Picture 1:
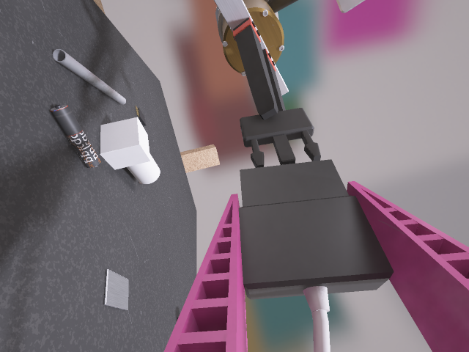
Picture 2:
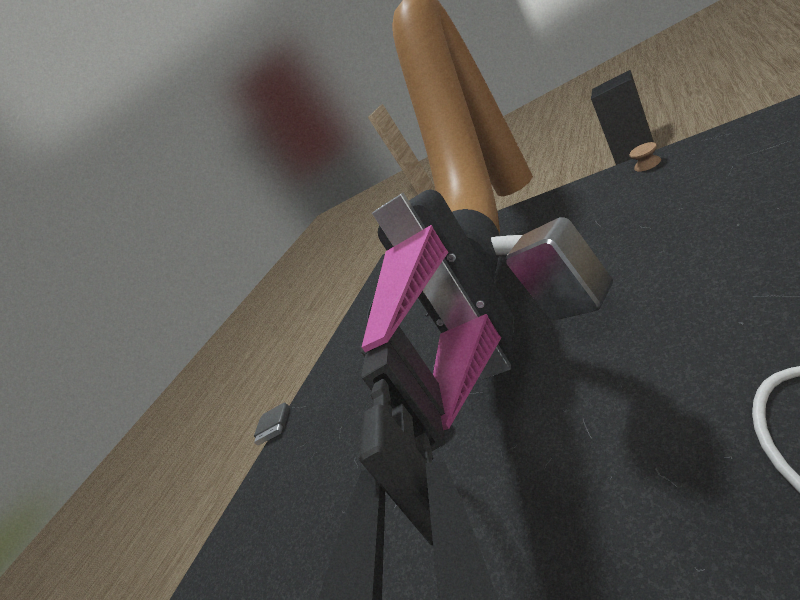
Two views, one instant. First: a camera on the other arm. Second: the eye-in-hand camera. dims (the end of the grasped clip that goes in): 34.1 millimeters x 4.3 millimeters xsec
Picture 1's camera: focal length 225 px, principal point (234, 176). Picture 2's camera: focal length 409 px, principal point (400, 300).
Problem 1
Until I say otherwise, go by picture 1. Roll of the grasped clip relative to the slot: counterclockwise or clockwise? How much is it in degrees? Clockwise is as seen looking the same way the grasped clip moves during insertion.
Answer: 0°

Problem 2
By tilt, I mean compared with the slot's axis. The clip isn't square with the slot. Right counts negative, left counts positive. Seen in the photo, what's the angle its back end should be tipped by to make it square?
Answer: -3°

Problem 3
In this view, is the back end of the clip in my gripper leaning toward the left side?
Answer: Yes

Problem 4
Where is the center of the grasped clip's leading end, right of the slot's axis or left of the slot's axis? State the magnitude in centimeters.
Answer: Right, 0.3 cm

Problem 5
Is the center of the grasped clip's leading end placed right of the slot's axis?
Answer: Yes

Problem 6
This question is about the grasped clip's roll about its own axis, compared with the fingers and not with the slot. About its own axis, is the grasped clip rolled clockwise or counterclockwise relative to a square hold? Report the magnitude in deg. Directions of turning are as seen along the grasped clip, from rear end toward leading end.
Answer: Counterclockwise, 26°

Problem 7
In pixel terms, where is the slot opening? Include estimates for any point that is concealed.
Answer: (284, 172)

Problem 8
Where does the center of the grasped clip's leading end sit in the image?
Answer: (288, 163)

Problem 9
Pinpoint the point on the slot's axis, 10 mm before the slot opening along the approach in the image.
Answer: (280, 157)

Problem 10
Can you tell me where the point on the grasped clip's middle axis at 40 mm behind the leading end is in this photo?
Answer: (271, 117)

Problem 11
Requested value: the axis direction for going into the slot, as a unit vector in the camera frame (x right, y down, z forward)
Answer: [0.04, 0.74, -0.68]

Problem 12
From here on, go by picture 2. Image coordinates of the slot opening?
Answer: (404, 412)

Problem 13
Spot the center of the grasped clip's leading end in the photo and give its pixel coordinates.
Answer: (402, 412)

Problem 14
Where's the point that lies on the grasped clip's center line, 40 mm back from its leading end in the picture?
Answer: (408, 500)

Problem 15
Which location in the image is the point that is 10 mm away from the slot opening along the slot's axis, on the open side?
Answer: (405, 427)

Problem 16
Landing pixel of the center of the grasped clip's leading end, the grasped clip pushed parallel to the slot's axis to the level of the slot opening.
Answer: (401, 405)

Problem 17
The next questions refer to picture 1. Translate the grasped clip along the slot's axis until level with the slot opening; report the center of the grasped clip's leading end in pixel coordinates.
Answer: (290, 170)
